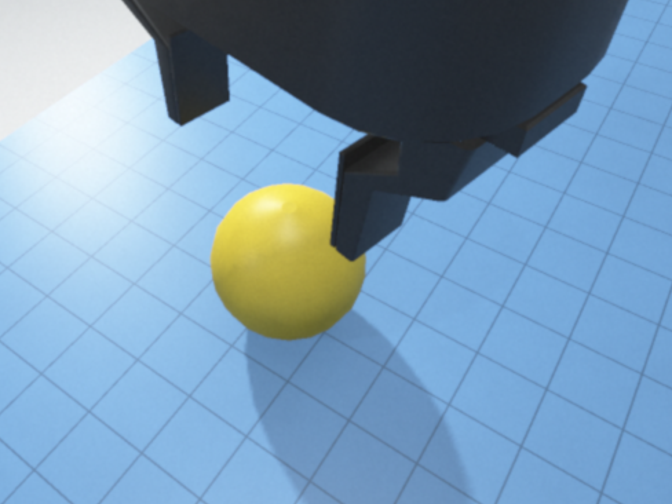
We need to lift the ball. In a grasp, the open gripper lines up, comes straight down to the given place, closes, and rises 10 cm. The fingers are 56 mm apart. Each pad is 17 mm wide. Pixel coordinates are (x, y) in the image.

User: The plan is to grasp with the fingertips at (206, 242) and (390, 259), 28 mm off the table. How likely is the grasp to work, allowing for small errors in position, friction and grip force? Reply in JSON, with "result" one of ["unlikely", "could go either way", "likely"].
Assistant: {"result": "likely"}
